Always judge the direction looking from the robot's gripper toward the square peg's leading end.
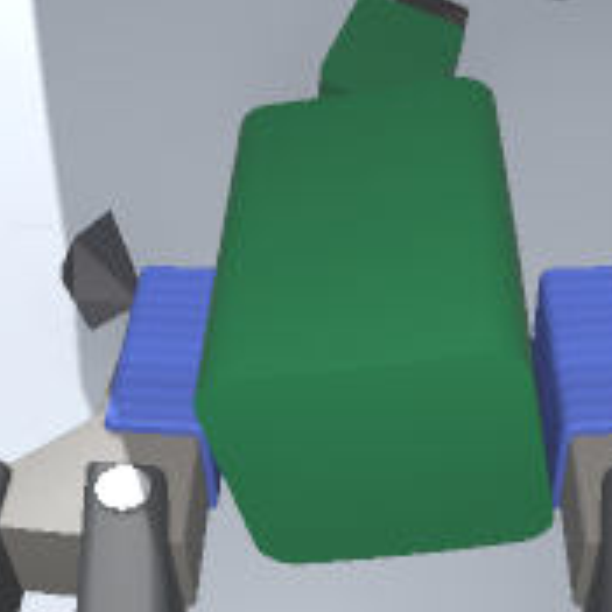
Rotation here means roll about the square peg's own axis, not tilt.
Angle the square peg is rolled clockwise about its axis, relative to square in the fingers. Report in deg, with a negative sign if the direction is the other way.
-10
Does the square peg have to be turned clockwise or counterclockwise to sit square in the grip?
Clockwise
